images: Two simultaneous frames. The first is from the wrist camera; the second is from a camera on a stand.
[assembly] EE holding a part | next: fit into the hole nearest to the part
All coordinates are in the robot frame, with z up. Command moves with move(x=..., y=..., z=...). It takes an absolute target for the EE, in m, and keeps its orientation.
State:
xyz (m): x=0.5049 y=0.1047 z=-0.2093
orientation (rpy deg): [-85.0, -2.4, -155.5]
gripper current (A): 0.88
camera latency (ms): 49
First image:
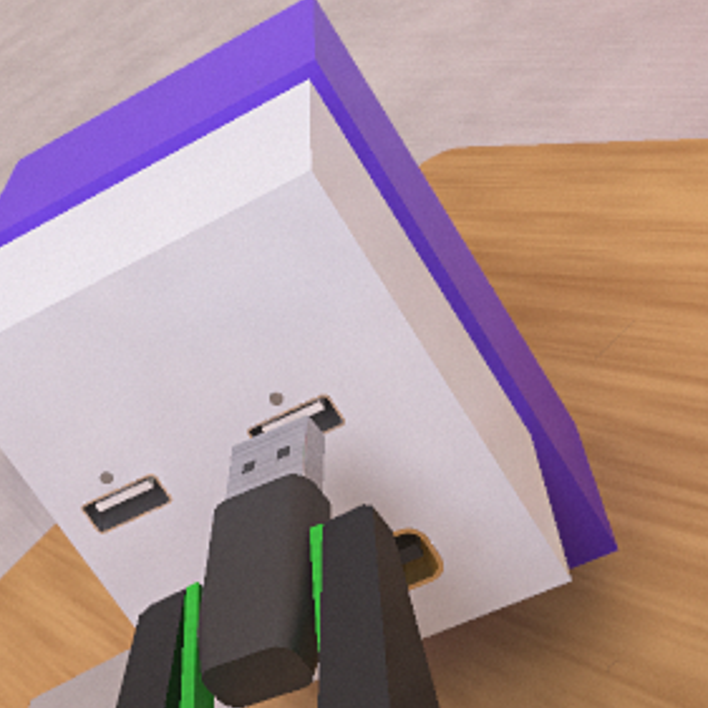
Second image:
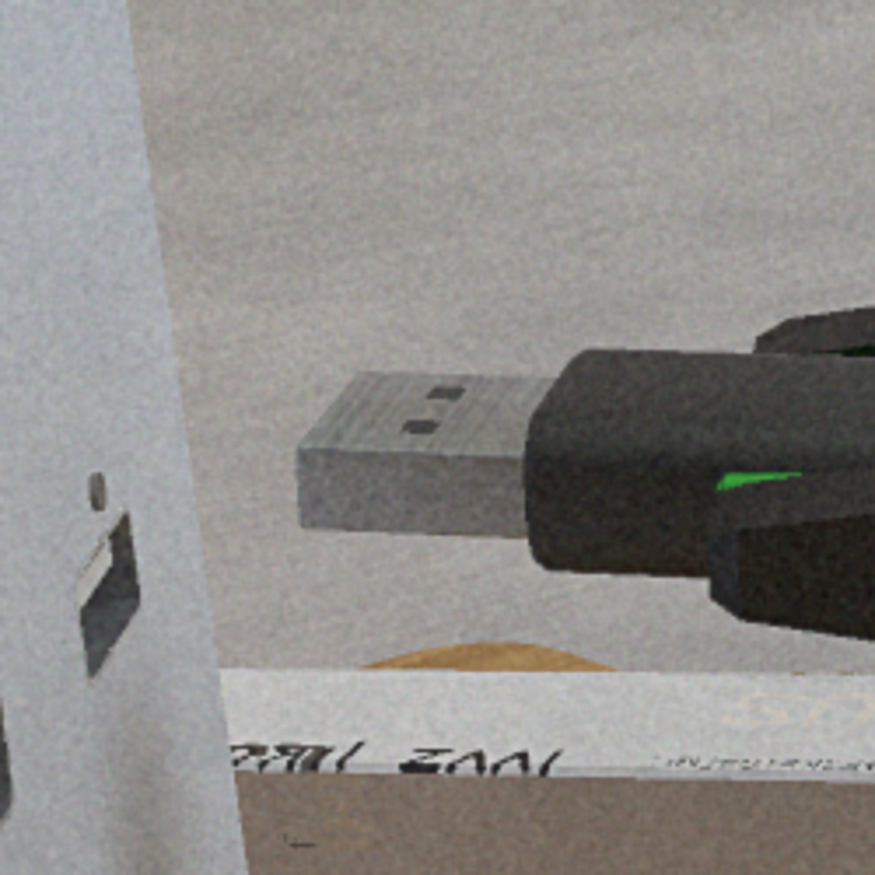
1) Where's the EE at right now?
x=0.5049 y=0.1047 z=-0.2093

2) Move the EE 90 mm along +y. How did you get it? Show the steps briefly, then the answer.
Now at x=0.5049 y=0.1047 z=-0.2093
Move by x=0.0000 y=0.0900 z=0.0000
x: 0.5049 + 0.0000 = 0.5049
y: 0.1047 + 0.0900 = 0.1947
z: -0.2093 + 0.0000 = -0.2093
Answer: move(x=0.5049, y=0.1947, z=-0.2093)
